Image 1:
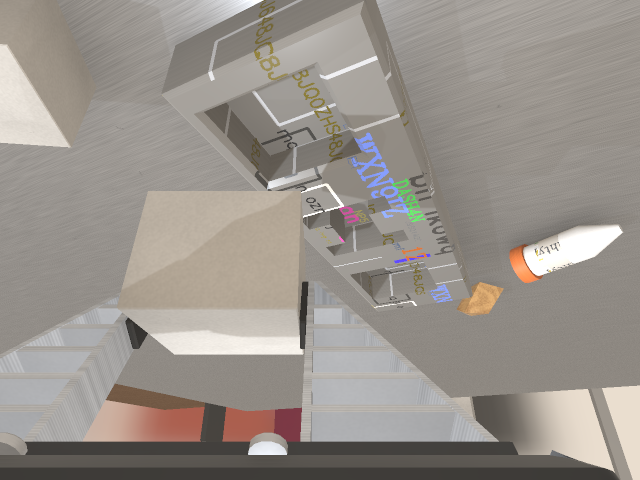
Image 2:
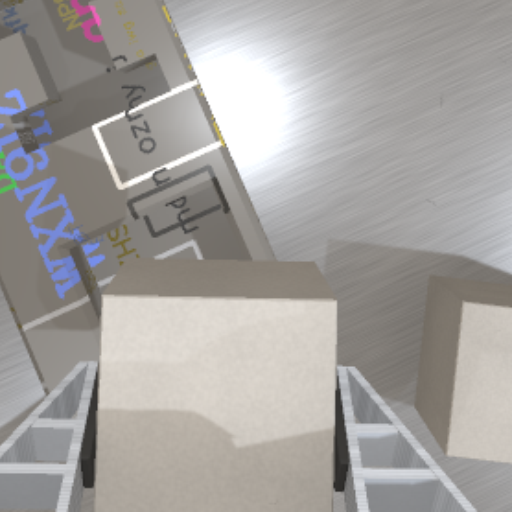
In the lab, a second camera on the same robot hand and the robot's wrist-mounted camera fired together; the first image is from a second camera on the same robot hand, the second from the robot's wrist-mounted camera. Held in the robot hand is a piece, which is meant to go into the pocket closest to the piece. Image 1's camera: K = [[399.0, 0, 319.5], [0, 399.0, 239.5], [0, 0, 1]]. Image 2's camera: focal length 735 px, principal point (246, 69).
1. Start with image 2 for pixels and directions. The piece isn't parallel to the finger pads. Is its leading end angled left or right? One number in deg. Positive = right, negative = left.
0

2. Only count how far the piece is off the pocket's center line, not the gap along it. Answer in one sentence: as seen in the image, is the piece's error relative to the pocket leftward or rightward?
Its error is rightward.

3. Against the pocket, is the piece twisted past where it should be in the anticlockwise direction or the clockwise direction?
clockwise

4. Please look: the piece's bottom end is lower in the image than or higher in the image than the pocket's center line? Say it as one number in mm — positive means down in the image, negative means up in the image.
3.3

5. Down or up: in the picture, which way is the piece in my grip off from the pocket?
down

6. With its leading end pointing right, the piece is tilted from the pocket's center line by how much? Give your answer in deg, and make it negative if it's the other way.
0
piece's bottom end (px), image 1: (238, 230)
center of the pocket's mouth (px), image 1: (287, 137)
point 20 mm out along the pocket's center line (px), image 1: (284, 183)
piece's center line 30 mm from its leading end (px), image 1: (225, 331)
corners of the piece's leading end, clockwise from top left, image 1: (148, 190), (301, 190), (305, 260), (191, 260)
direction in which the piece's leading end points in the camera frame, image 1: [0.00, -0.86, 0.50]
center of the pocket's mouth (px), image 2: (171, 291)
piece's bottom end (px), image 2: (218, 355)
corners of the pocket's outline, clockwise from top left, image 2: (67, 251), (212, 186), (275, 332), (129, 398)
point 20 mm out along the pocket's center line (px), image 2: (164, 312)
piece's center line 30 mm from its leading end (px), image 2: (216, 416)
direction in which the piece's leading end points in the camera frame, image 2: [-0.03, 0.06, 1.00]
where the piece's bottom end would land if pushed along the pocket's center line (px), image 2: (219, 304)
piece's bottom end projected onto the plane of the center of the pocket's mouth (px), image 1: (250, 131)
